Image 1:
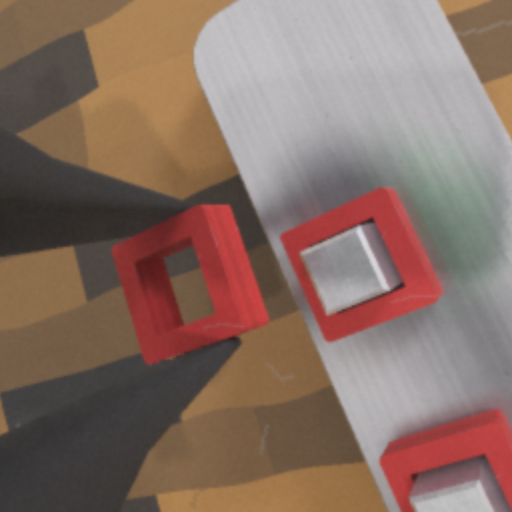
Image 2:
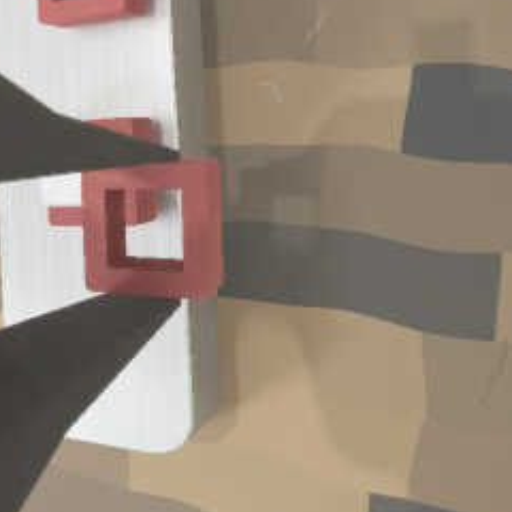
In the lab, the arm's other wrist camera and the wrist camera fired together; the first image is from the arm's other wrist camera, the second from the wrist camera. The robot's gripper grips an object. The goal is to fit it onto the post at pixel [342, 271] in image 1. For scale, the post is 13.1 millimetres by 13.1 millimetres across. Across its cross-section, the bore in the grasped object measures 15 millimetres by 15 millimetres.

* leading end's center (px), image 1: (201, 281)
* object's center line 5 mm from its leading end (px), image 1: (187, 284)
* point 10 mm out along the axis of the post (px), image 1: (328, 277)
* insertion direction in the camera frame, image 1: [0.45, 0.01, 0.89]
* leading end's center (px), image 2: (160, 219)
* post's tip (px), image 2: (61, 176)
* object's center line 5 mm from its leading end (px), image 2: (151, 224)
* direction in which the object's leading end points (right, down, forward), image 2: [0.35, -0.07, 0.93]
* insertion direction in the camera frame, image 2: [0.49, -0.01, 0.87]
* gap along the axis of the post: 3.9 mm
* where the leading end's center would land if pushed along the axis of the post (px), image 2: (170, 217)
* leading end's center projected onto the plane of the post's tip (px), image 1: (209, 279)

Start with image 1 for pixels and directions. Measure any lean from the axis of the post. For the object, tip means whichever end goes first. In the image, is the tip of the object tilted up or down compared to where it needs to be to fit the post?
down

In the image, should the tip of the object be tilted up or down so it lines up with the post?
up

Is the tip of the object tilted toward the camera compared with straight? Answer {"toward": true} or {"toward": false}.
{"toward": true}

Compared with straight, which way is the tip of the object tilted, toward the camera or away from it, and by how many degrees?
Toward the camera, 9°

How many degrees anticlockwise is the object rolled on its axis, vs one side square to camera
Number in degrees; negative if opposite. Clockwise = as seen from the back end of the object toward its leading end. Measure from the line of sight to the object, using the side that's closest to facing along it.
10

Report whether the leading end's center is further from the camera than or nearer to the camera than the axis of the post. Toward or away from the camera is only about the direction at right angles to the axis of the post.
further

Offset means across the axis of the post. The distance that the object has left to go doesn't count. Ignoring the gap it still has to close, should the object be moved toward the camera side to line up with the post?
Yes
